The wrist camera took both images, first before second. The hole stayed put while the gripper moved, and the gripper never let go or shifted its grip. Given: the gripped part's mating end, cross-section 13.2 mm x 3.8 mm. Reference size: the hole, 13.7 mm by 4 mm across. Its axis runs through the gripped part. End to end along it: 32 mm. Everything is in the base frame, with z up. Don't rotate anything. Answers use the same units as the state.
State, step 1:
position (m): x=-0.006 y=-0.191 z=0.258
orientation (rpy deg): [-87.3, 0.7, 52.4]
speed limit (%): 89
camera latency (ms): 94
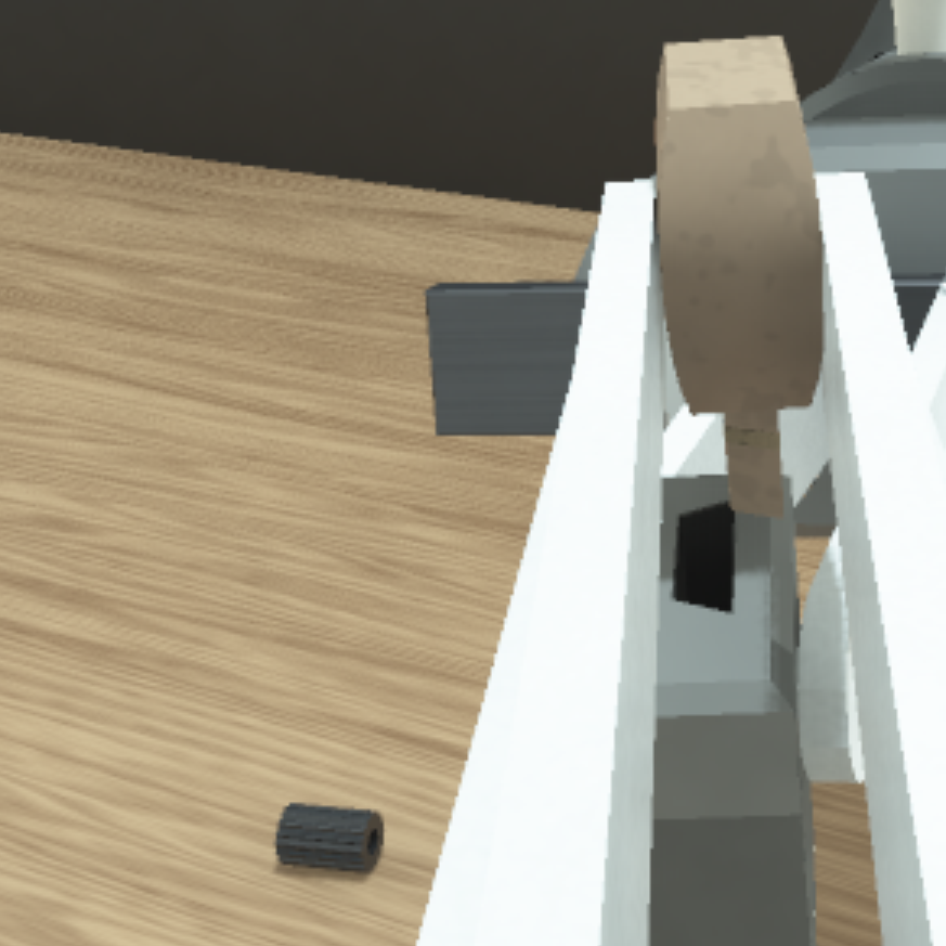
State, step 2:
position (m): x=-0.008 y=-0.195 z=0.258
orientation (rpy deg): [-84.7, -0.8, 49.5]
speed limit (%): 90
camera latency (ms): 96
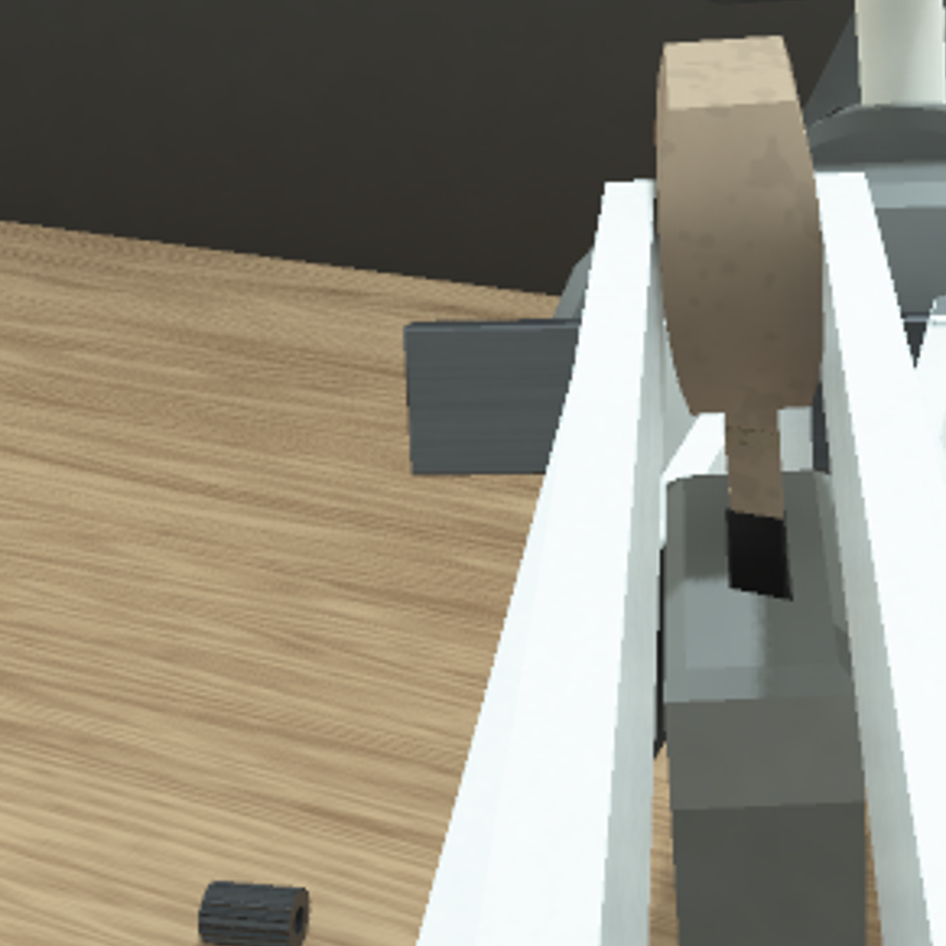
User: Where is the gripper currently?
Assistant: x=-0.008 y=-0.195 z=0.258
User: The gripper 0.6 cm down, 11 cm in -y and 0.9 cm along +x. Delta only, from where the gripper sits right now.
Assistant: x=0.009 y=-0.110 z=-0.006
